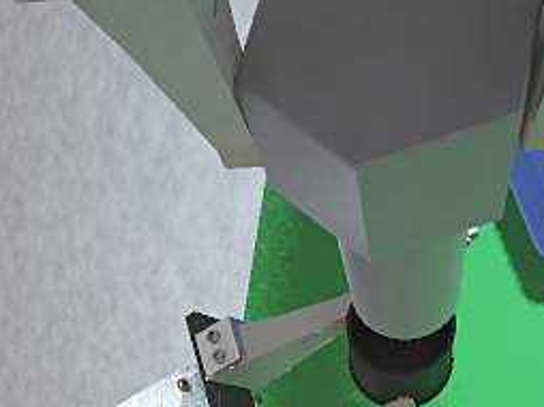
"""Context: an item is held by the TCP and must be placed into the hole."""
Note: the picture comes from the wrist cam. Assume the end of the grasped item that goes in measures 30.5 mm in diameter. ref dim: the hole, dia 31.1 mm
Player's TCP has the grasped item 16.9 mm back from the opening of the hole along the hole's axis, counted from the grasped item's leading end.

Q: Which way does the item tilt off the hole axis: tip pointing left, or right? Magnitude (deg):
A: Right, 2°
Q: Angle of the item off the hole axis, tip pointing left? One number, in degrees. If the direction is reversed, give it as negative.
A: -2
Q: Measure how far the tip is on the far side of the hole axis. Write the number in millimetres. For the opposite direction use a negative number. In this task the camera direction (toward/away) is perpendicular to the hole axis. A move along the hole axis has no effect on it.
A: 2.2
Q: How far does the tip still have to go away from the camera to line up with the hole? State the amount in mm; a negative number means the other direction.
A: -2.2
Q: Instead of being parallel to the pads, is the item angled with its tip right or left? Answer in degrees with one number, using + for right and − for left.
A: 1
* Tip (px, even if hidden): (405, 291)
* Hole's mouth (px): (400, 322)
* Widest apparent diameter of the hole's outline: 102 px
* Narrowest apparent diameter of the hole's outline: 94 px
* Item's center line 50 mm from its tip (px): (399, 182)
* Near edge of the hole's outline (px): (400, 371)
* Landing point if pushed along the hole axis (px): (405, 316)
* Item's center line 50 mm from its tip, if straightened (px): (407, 185)
